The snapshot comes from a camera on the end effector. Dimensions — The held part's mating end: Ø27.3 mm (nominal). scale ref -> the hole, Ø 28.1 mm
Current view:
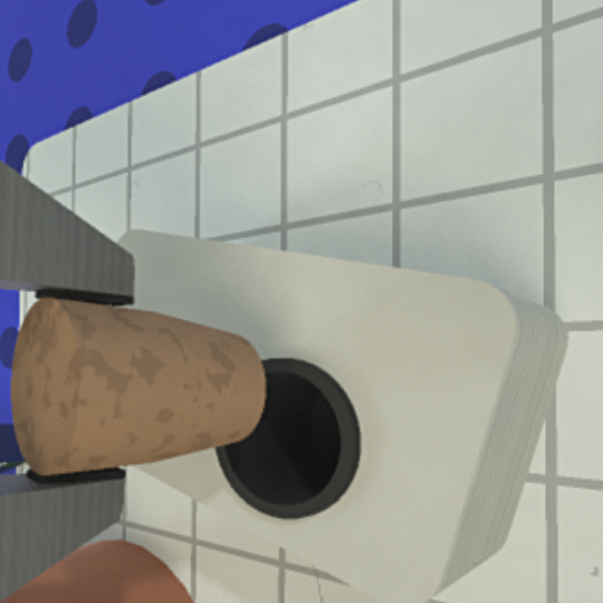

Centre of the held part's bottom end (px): x=227, y=387
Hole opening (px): x=277, y=437
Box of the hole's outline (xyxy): [224, 371, 340, 505]
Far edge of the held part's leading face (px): x=195, y=392
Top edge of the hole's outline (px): x=272, y=371
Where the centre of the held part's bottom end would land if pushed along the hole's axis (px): x=267, y=387
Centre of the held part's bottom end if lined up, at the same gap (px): x=237, y=442
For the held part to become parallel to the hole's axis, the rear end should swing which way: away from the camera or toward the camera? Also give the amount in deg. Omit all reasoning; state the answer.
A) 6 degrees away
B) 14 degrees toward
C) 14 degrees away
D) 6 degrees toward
B
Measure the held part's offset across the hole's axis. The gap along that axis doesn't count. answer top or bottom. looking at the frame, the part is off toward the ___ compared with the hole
top
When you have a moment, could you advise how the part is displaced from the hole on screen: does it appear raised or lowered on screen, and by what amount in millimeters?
Raised, 11 mm
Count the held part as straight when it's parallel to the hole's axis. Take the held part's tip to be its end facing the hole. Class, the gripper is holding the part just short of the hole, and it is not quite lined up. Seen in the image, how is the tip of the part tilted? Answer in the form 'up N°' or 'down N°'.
down 2°
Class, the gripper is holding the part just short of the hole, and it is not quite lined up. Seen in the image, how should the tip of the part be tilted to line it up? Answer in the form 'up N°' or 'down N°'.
up 2°
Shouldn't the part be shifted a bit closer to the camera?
Yes
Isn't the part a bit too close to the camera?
No
